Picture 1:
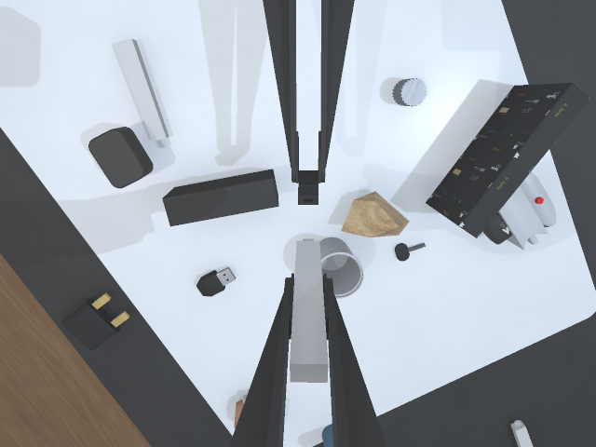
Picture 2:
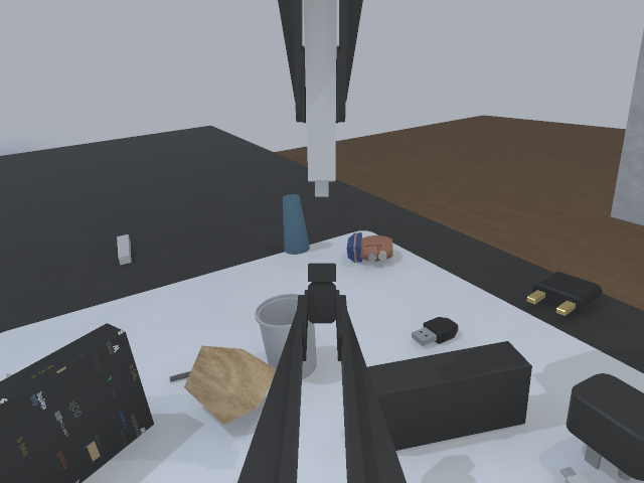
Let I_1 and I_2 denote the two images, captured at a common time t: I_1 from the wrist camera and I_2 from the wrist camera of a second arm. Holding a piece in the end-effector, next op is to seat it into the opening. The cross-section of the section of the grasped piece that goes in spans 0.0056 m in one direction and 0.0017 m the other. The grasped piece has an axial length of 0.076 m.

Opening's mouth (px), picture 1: x=308, y=200
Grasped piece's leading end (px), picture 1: x=308, y=240
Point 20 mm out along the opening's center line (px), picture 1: x=308, y=227
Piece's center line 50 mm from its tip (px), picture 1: x=308, y=315
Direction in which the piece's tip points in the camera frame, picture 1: [0.02, -0.56, 0.83]
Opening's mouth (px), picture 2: x=322, y=263
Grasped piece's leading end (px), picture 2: x=321, y=196
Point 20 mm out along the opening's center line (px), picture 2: x=322, y=214
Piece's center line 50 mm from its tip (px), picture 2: x=320, y=72
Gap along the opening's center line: 27.9 mm
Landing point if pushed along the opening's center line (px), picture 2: x=321, y=263
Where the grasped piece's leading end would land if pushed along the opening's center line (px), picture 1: x=308, y=202

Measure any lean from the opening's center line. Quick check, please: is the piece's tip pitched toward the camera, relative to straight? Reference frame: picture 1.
No

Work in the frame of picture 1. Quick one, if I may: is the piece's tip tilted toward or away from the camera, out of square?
Away

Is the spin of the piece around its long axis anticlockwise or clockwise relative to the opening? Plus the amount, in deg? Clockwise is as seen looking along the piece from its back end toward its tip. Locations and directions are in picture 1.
Unclear from this view: probably between 10 deg clockwise and 21 deg anticlockwise. A closer look or another angle would help.
